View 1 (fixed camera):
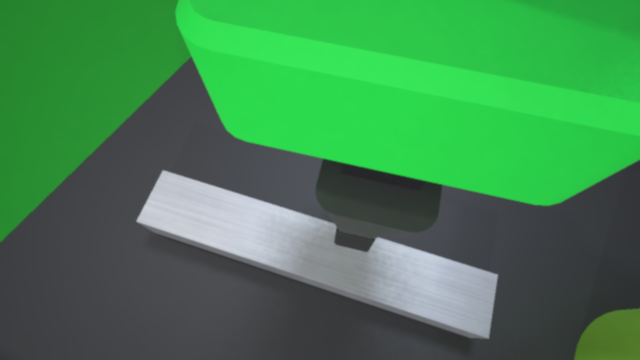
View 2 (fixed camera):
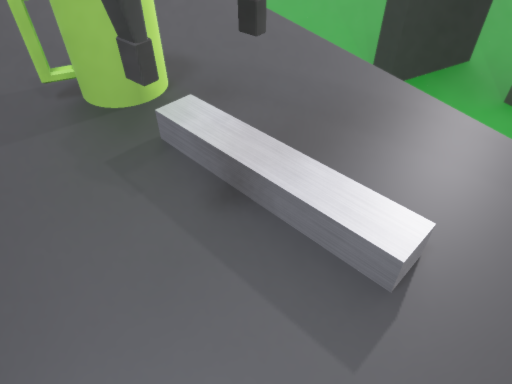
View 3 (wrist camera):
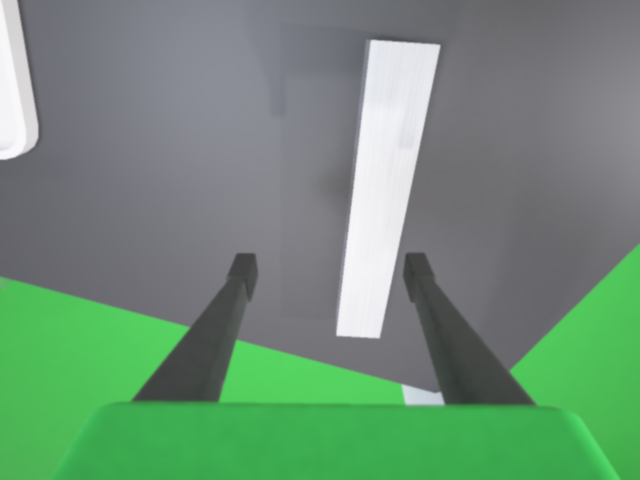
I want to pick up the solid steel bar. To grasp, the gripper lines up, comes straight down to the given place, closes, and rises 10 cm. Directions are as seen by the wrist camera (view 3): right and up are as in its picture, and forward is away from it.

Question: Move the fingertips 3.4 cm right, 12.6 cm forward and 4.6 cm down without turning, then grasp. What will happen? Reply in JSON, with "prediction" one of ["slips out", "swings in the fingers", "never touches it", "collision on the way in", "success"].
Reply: {"prediction": "swings in the fingers"}
